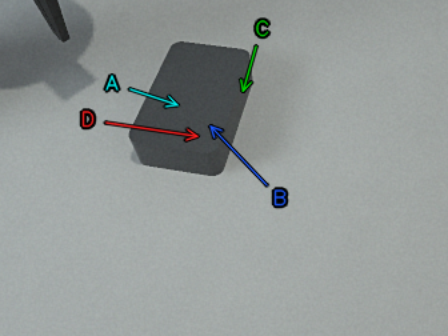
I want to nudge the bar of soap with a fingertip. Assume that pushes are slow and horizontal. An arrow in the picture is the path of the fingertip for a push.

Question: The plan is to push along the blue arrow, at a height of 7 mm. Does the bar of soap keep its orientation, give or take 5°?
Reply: No
